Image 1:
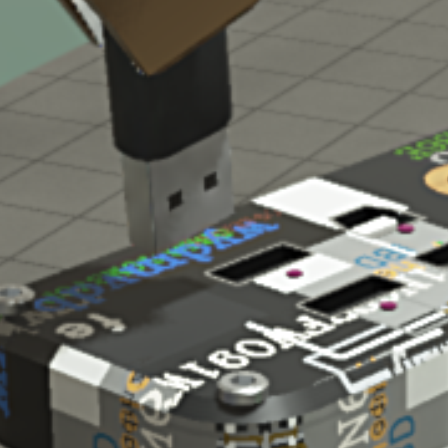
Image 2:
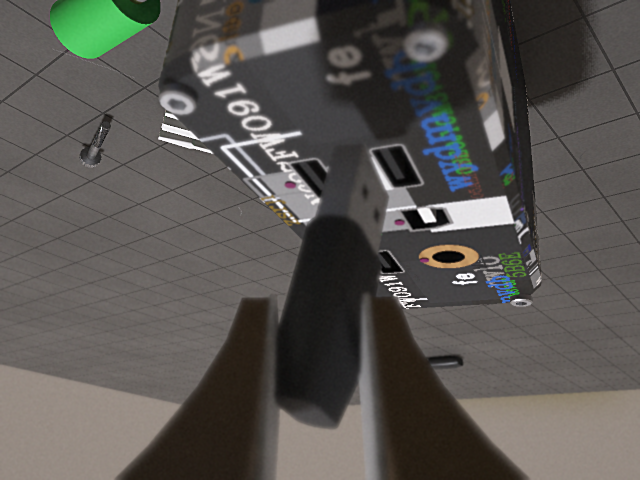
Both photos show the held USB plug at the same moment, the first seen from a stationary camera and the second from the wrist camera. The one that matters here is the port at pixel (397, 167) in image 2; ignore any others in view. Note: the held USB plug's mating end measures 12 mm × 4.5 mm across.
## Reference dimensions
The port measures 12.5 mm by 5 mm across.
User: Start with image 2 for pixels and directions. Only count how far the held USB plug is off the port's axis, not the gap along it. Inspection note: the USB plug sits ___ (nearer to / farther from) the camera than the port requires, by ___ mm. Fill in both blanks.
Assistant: Nearer to, 12 mm
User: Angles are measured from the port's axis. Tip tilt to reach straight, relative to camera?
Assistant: 6.5° toward the camera.
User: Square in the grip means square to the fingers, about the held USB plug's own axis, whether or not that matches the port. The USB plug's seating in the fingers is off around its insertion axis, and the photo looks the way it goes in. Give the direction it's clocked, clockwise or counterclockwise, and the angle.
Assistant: counterclockwise, 21.3°
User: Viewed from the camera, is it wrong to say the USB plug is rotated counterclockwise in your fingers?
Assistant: No
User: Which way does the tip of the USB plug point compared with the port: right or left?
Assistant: Right
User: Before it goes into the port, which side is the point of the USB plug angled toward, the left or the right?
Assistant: It's angled toward the right.
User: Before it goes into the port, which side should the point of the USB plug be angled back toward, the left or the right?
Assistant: It should be angled back toward the left.
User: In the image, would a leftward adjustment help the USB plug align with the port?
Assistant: No
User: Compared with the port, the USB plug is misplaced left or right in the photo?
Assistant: Left
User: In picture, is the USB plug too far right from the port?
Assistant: No
